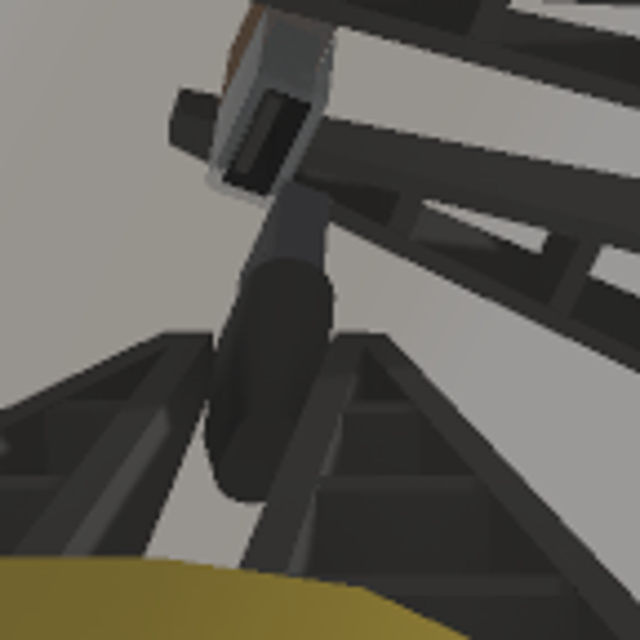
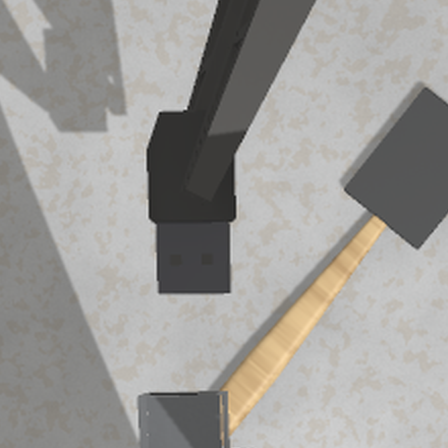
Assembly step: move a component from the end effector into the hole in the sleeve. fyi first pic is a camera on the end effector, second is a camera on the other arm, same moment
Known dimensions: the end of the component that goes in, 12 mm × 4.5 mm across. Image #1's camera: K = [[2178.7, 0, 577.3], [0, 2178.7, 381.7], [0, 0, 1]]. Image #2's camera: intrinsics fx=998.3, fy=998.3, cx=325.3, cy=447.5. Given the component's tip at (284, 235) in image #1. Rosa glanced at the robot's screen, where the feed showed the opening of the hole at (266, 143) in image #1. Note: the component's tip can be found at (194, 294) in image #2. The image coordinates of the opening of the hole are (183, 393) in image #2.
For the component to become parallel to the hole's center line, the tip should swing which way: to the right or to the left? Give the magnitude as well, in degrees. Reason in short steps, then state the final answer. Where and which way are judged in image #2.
Tip at (194, 294)
20 mm back along its center line: (191, 173)
If it were straight, that would be at (189, 173)
The difference has a component of 1.6 px to the right
At about 6.01 px/mm, that's 1.6 / 6.01 = 0.3 mm
Its back end leans asin(0.3 / 20) = 1° that way, so its tip points to the left
Answer: 1° right
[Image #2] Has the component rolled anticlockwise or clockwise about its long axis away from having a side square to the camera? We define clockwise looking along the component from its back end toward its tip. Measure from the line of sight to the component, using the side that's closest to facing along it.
Clockwise
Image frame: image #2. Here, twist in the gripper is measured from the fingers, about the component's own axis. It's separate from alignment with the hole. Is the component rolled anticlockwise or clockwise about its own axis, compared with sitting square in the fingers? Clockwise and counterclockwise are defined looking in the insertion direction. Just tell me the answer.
Clockwise
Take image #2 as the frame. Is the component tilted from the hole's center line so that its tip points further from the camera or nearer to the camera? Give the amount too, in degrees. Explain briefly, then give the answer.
If it were straight, the component would be seen about 91° from end-on
It's seen about 90° from end-on
Its back end leans 91 - 90 = 1° nearer to the camera, so its tip points further from the camera
Answer: 1° further
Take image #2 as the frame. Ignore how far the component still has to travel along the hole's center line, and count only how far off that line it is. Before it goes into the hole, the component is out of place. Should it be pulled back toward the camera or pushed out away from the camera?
Pushed out
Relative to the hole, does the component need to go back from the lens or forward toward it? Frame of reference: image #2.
Back from the lens, 2.6 mm.
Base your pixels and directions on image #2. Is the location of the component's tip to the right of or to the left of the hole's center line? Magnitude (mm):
2.8 mm right
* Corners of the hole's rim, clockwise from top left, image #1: (266, 86), (312, 105), (266, 198), (221, 181)
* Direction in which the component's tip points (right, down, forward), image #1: [-0.03, -0.65, 0.76]
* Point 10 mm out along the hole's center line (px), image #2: (180, 336)
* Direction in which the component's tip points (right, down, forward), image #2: [0.01, 0.99, 0.15]
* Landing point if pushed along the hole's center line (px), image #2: (199, 394)
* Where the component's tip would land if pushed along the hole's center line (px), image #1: (298, 126)
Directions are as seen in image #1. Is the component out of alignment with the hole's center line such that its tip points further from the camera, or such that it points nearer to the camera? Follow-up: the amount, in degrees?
1° further
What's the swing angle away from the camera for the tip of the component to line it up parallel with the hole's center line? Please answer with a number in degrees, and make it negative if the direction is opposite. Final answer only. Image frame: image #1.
-1
